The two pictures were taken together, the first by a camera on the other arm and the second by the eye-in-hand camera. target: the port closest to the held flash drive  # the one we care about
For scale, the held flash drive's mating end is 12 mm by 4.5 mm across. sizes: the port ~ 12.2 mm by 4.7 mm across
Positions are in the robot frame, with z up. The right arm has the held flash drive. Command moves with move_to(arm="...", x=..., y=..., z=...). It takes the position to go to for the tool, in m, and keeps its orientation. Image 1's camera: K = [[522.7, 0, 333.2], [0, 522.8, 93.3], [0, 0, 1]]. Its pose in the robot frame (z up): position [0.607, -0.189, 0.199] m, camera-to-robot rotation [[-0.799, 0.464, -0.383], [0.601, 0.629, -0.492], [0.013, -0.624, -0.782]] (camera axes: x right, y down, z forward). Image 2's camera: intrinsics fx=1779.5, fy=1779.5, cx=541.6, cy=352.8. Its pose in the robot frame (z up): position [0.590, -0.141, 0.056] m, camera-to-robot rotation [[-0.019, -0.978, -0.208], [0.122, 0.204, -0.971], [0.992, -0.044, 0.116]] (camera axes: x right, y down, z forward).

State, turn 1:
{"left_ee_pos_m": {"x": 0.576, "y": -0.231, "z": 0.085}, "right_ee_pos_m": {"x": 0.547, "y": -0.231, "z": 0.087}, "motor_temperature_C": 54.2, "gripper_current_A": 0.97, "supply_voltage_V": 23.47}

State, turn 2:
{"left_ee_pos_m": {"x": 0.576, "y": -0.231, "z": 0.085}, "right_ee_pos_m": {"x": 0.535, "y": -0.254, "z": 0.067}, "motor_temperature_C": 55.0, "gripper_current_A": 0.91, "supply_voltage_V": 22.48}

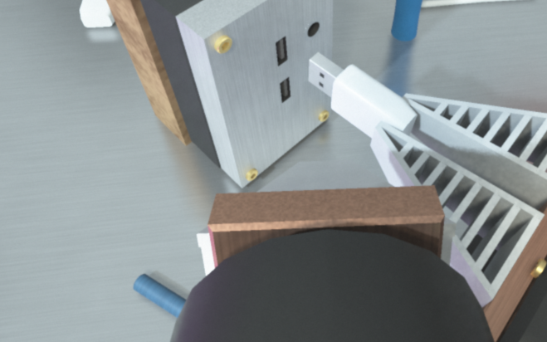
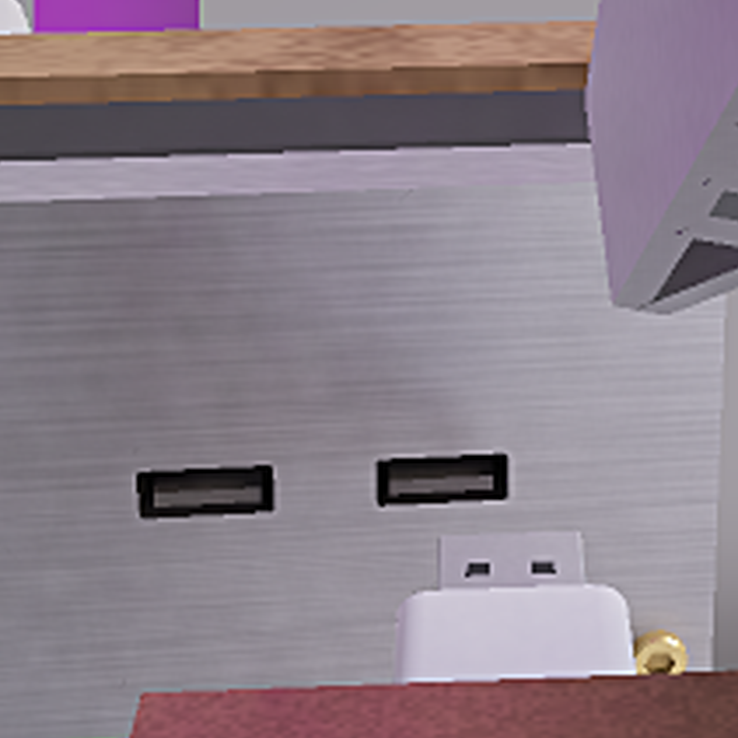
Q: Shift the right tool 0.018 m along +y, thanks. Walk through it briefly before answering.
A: Now at {"x": 0.535, "y": -0.254, "z": 0.067}
Move by {"x": 0.000, "y": 0.018, "z": 0.000}
x: 0.535 + 0.000 = 0.535
y: -0.254 + 0.018 = -0.236
z: 0.067 + 0.000 = 0.067
Final answer: move_to(arm="right", x=0.535, y=-0.236, z=0.067)
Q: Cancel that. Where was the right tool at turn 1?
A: {"x": 0.547, "y": -0.231, "z": 0.087}
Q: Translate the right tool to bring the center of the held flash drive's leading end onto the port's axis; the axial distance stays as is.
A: move_to(arm="right", x=0.535, y=-0.254, z=0.062)
